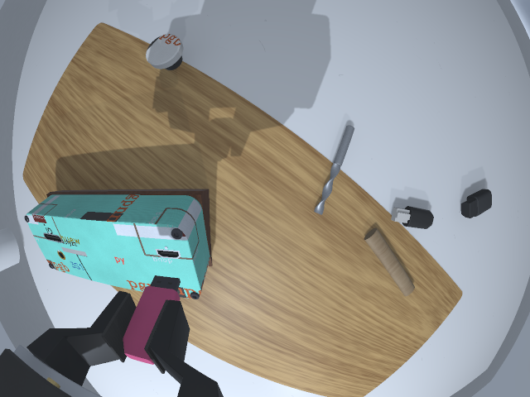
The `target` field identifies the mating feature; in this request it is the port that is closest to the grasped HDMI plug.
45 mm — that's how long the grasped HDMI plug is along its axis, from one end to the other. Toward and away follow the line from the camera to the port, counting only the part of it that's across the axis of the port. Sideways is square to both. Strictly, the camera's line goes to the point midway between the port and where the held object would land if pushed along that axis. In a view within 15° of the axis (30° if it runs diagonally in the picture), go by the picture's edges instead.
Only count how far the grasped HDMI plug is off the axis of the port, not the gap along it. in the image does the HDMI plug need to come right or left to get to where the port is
left

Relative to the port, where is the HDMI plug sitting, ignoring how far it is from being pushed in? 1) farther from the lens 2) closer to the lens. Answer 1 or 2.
2
